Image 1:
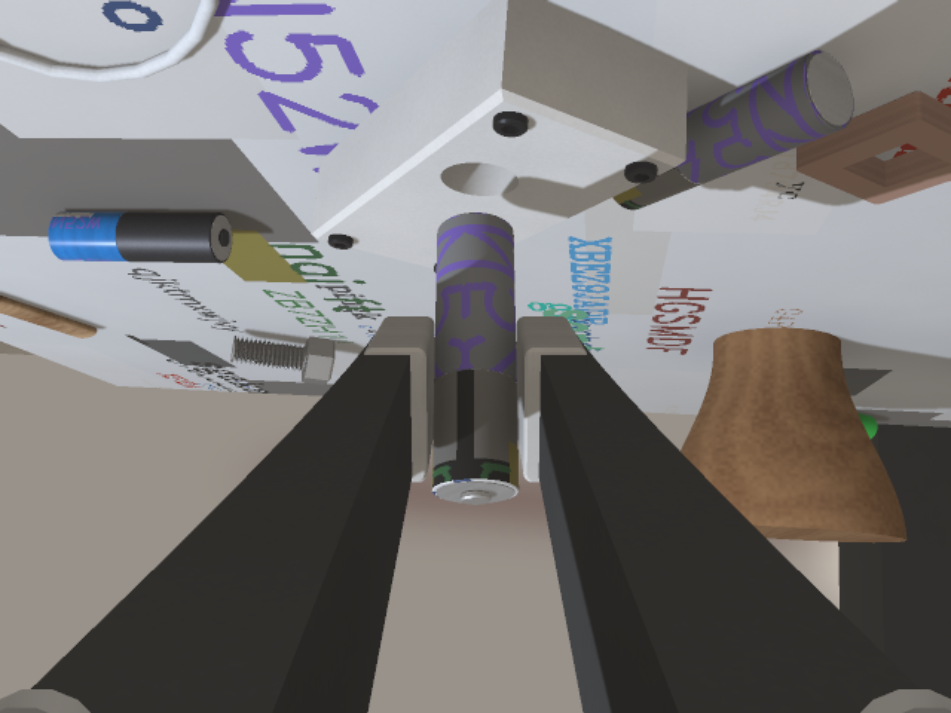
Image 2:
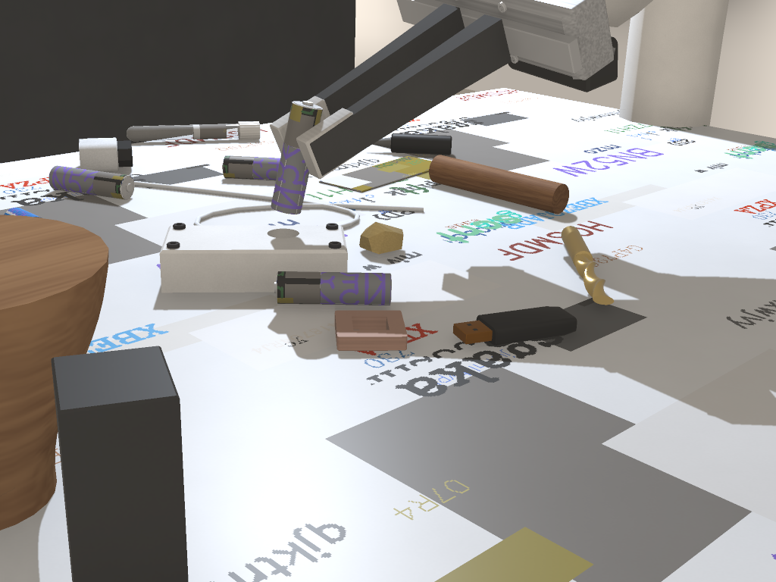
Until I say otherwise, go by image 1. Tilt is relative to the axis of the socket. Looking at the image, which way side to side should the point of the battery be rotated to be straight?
Right
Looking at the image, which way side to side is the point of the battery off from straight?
Left
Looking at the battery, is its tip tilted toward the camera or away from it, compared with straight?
away
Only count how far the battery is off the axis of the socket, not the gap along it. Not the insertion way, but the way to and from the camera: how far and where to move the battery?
1.4 mm farther from the camera
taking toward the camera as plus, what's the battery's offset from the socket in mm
+1.4 mm
